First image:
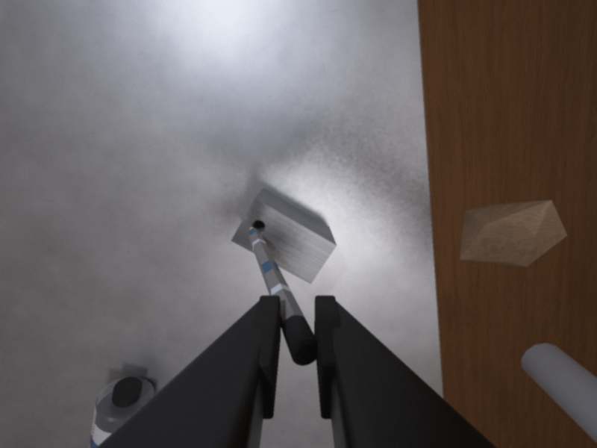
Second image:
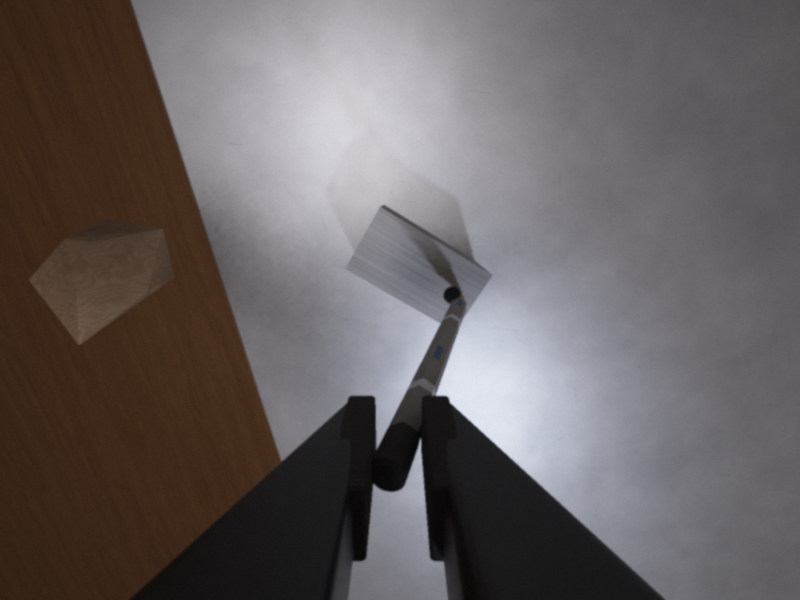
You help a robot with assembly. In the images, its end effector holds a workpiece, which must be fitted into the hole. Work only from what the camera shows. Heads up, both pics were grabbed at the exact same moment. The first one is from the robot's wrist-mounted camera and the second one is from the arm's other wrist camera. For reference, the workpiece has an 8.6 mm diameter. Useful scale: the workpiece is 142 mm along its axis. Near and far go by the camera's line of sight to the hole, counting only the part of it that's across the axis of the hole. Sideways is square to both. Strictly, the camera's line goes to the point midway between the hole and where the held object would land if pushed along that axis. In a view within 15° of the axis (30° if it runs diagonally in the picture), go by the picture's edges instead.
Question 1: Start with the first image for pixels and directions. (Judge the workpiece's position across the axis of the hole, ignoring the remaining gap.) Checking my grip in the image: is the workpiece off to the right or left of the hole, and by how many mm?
Left, 5 mm
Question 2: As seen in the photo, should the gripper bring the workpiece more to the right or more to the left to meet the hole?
It should bring it more to the right.
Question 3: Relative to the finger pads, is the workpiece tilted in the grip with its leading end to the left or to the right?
left
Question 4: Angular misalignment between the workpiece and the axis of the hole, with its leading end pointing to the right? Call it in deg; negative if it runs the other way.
-13.1
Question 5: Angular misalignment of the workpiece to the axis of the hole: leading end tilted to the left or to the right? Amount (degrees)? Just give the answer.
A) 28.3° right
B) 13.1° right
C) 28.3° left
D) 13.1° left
D
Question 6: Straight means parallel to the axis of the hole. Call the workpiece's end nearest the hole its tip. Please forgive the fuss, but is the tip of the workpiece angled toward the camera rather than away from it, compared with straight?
No
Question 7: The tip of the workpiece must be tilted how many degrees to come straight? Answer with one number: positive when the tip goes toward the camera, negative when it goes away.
+8.8°
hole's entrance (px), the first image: (258, 226)
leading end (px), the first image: (250, 226)
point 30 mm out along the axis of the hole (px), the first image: (252, 239)
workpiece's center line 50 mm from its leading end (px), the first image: (260, 248)
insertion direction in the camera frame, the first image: [0.00, -0.27, 0.96]
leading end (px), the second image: (463, 296)
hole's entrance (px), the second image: (452, 295)
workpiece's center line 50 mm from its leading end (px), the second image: (450, 326)
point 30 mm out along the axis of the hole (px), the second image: (460, 310)
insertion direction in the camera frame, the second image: [0.00, -0.27, 0.96]
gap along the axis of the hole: 1 mm
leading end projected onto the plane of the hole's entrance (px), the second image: (462, 295)
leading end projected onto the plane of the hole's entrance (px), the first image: (251, 226)
